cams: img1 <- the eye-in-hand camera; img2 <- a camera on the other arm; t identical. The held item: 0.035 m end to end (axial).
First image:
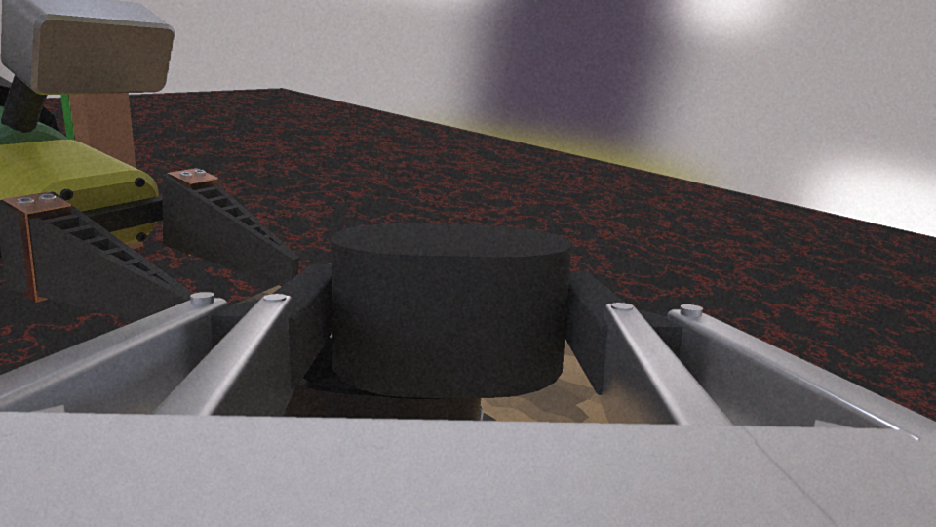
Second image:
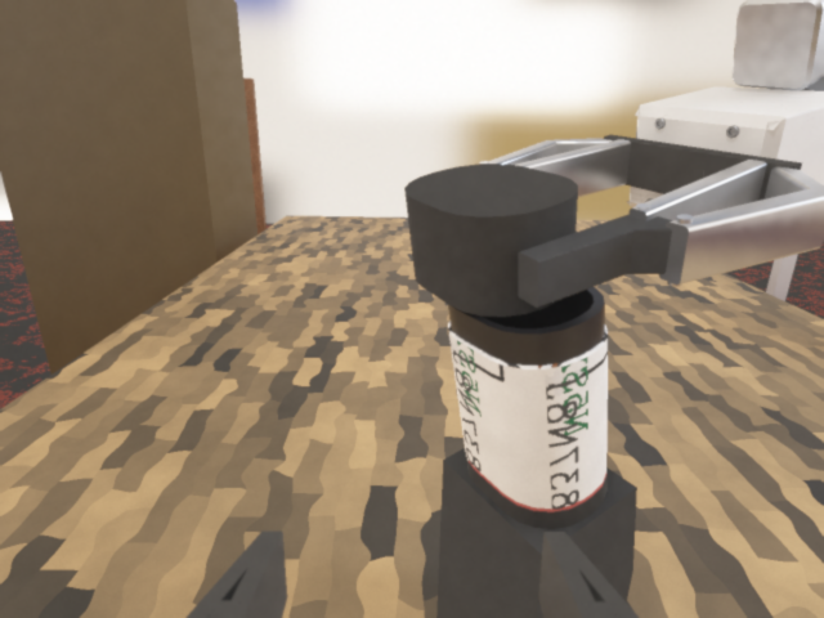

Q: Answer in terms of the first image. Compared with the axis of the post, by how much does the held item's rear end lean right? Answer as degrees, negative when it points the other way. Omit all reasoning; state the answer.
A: -5
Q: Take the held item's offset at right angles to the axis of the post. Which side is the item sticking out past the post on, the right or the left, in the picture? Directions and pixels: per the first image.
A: right
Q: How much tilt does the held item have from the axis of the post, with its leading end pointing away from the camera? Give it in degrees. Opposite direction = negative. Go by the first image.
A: 0
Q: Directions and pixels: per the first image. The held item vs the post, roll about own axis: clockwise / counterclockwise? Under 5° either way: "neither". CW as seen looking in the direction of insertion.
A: neither
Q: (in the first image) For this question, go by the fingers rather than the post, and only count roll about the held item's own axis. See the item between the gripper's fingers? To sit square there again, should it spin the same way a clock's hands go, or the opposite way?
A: It should spin the same way as a clock's hands, by 2°.
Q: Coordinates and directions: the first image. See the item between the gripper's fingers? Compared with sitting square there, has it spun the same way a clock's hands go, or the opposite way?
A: It has spun the opposite way to a clock's hands, by 2°.
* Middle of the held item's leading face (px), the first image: (448, 359)
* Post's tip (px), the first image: (383, 362)
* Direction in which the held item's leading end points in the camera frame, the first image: [-0.03, 0.98, 0.21]
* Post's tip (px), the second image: (520, 296)
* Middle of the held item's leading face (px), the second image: (489, 275)
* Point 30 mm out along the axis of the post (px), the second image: (515, 214)
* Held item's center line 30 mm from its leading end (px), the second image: (486, 199)
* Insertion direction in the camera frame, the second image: [0.15, 0.89, 0.42]
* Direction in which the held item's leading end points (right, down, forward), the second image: [0.11, 0.87, 0.49]
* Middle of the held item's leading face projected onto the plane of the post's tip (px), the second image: (490, 282)
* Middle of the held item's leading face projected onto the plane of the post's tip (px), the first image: (447, 368)
